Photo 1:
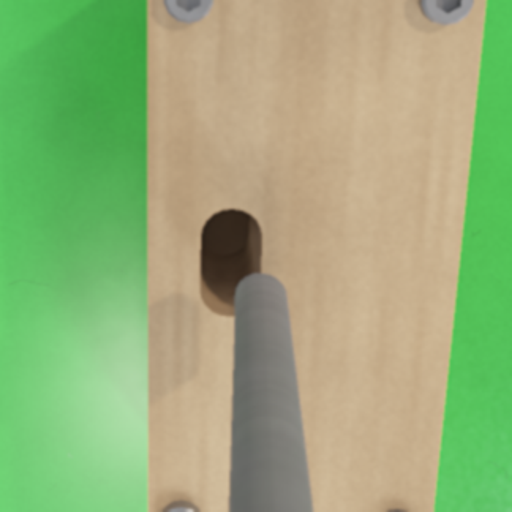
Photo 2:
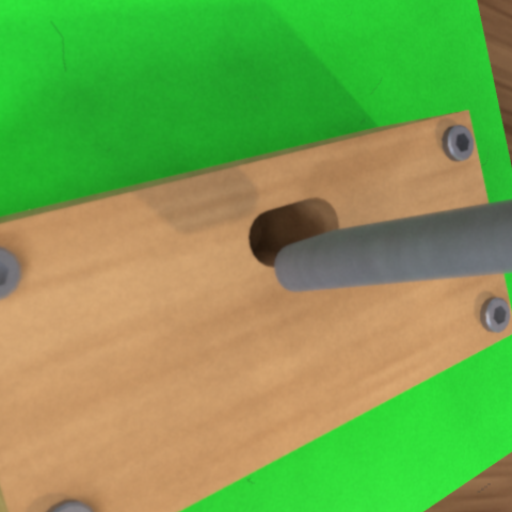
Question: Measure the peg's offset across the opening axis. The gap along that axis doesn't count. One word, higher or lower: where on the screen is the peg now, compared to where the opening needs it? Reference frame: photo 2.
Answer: lower

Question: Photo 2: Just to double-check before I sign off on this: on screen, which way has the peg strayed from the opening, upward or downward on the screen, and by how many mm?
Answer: Downward, 4 mm

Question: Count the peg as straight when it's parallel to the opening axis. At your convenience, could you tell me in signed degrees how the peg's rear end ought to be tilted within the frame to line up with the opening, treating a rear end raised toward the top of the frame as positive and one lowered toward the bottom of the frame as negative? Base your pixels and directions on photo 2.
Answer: -3.7°

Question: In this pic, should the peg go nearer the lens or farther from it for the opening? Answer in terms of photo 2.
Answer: Farther
